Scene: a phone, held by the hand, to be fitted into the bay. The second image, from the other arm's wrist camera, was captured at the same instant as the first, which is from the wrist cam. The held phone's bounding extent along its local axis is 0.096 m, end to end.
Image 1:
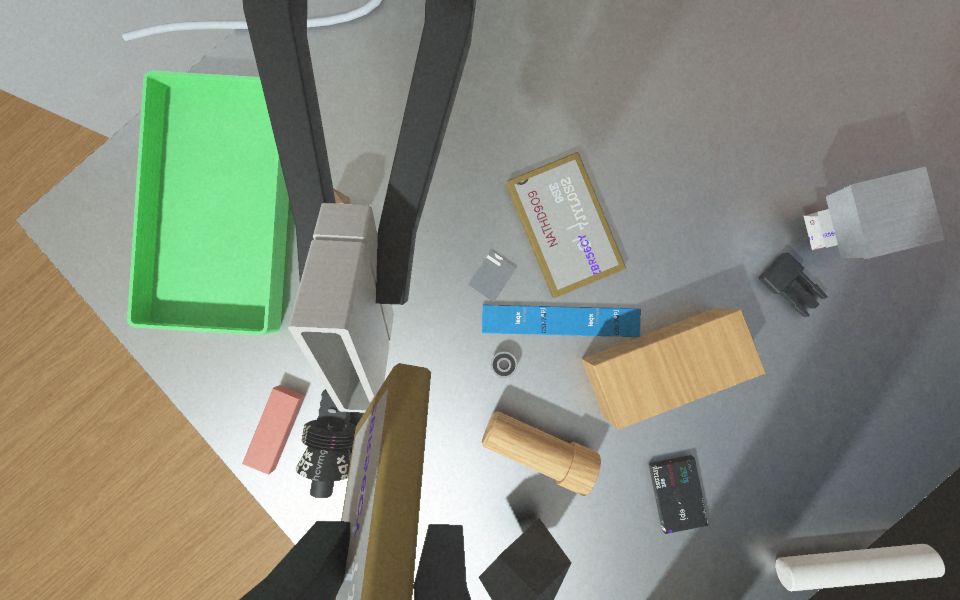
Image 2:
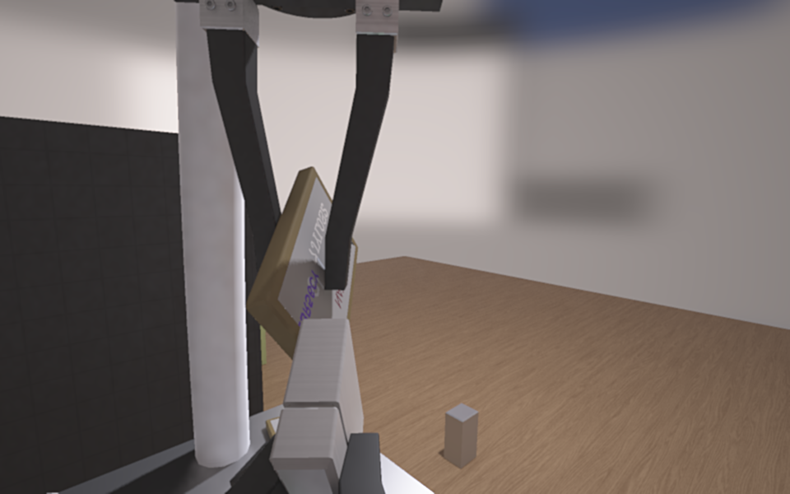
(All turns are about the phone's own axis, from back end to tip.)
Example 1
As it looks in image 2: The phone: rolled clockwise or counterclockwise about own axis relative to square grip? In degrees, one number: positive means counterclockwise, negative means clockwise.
+22

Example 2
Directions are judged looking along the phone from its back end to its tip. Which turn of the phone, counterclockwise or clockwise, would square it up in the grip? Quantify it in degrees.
Counterclockwise, 22°

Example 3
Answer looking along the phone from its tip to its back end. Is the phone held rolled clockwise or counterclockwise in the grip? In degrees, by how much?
Counterclockwise, 22°
